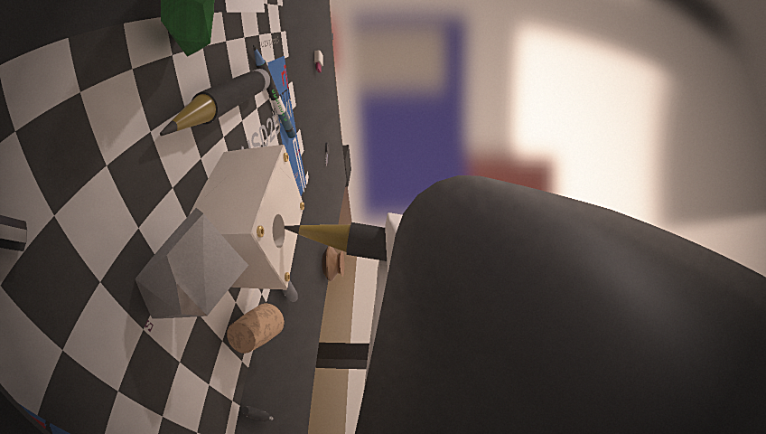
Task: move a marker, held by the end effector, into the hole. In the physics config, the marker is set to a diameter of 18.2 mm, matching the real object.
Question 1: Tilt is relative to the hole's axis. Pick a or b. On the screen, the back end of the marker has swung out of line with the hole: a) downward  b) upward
a
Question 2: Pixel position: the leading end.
[284, 227]
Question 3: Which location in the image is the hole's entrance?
[279, 231]
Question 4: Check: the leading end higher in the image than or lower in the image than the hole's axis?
Higher
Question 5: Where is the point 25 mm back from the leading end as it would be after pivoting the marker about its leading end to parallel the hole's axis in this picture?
[327, 225]
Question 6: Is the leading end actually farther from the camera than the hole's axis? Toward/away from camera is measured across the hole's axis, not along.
Yes
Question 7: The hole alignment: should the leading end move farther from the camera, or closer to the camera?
Closer
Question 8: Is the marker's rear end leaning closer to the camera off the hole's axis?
No
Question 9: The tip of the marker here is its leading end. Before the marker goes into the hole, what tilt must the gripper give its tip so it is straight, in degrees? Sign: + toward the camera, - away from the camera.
-3.7°
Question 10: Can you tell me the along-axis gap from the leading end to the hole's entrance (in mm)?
2
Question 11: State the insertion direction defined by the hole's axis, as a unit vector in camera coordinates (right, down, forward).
[-1.00, 0.04, 0.02]
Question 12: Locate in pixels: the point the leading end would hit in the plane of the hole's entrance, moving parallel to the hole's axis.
[281, 227]
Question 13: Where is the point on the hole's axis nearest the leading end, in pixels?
[281, 231]
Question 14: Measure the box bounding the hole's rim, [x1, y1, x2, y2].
[272, 214, 284, 248]
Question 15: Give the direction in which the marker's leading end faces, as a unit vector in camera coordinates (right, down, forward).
[-0.99, -0.16, -0.04]
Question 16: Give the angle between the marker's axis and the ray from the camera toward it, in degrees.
73.2
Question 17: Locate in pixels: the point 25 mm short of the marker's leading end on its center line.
[327, 234]
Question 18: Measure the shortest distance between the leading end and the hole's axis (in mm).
5
